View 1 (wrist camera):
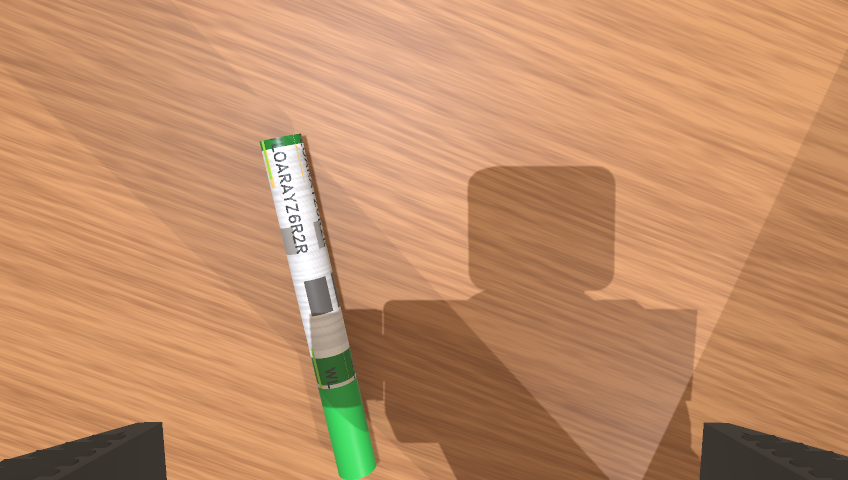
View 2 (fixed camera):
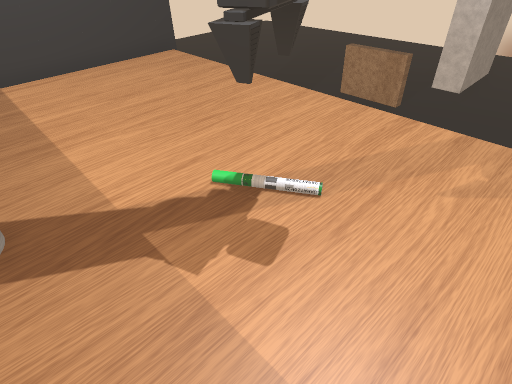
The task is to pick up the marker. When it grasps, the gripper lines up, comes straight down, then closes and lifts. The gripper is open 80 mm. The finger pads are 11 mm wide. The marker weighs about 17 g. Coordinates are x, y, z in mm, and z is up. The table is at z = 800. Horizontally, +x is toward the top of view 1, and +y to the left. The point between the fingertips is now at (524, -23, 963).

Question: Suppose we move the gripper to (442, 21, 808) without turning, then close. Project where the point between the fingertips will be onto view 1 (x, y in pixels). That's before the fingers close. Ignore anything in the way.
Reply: (324, 448)

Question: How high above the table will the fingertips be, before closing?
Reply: 8 mm

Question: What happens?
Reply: It's held firmly, and lifts cleanly.
